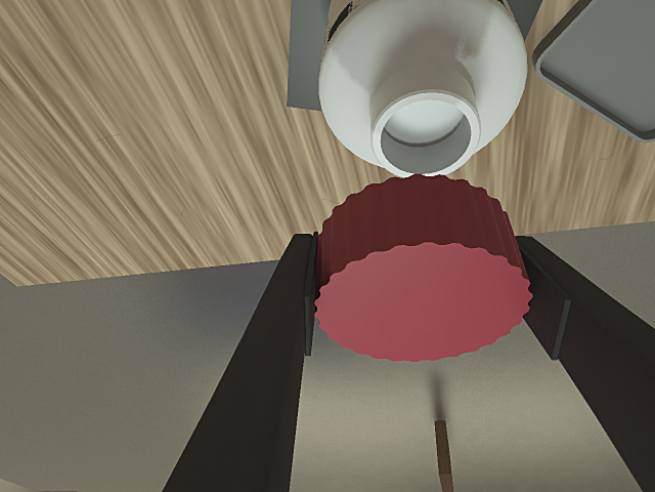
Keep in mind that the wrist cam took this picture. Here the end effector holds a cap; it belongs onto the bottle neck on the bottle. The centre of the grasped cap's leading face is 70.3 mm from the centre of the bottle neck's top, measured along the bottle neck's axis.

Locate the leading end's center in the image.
(411, 246)
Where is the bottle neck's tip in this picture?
(425, 139)
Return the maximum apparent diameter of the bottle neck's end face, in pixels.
108
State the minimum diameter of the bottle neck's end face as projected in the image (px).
85
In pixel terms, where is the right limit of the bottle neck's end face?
(479, 132)
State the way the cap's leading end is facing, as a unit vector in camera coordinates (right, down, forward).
[0.03, -0.75, 0.66]
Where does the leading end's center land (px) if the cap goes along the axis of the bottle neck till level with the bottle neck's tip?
(401, 100)
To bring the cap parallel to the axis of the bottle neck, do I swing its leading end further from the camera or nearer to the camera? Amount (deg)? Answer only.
0°
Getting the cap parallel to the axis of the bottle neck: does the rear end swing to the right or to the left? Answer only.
left
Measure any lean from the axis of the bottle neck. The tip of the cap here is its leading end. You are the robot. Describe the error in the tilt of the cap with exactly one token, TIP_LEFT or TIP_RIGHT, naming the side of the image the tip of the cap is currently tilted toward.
TIP_LEFT
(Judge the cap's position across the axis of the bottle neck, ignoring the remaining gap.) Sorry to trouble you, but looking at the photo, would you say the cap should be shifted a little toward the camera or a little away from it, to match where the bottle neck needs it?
away
